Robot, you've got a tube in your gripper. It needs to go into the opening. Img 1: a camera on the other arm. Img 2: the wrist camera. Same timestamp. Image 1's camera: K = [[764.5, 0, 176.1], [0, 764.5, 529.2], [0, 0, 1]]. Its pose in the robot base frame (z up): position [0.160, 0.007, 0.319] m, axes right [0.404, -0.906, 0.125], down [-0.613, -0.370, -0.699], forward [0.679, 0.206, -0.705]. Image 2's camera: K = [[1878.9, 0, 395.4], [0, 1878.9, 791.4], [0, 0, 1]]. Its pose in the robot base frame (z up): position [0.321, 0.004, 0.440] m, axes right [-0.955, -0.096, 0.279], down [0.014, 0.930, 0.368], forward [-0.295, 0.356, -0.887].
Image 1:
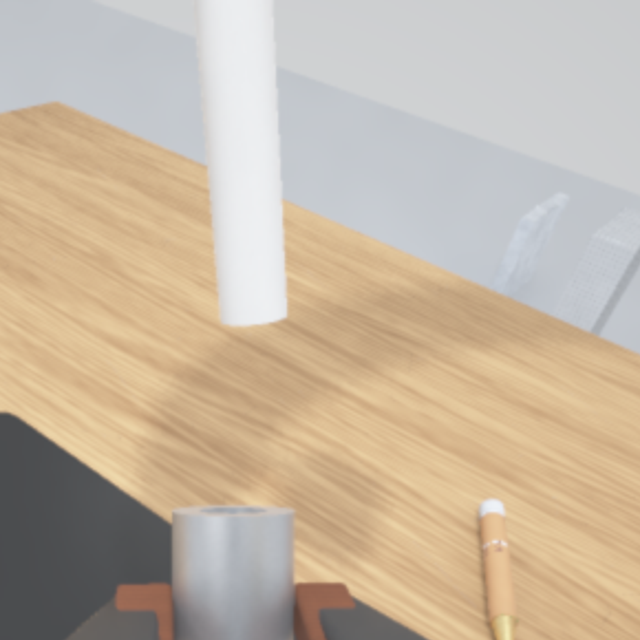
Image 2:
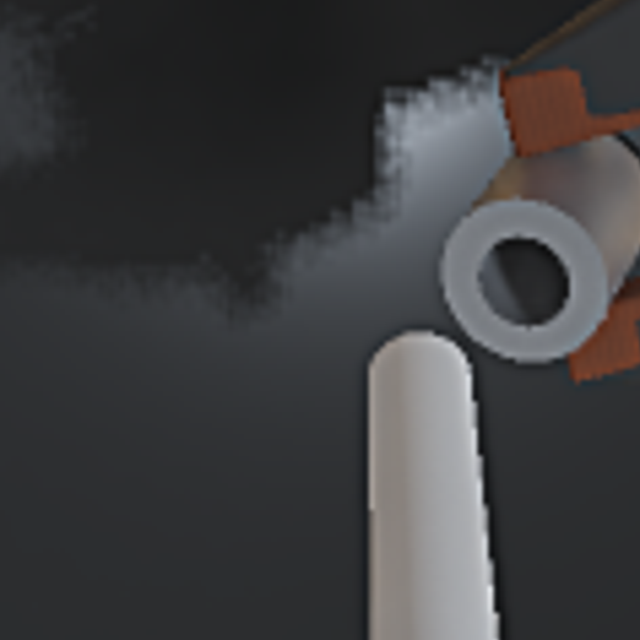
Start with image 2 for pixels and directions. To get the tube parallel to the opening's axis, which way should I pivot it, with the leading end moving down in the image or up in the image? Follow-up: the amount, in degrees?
0°
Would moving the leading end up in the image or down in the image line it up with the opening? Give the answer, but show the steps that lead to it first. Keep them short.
Leading end at (419, 379), opening at (523, 282)
Gap along the axis ≈ 29.3 mm
Pushed straight in, it lands at (502, 257)
Its miss has a component of 22.3 px up in the image
Scale that way ≈ 8.52 px/mm
Offset = 22.3 / 8.52 = 2.6 mm
Answer: down
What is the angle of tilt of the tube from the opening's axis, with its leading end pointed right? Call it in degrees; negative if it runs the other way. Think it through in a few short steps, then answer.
Leading end at (419, 379)
30 mm back along its center line: (429, 550)
If it were straight, that would be at (311, 538)
The difference has a component of 112.9 px right
At about 11.02 px/mm, that's 112.9 / 11.02 = 10.2 mm
Its rear end leans asin(10.2 / 30) = 20° that way, so its leading end points left
Answer: -20
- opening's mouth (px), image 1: (232, 510)
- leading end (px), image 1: (253, 318)
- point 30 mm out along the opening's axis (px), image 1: (233, 311)
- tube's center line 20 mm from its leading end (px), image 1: (244, 174)
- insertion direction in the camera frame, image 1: [0.01, 0.99, 0.11]
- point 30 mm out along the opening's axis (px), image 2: (441, 410)
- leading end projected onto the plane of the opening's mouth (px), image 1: (252, 509)
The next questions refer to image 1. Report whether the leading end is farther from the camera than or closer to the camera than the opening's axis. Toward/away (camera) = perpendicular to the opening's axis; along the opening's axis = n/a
farther
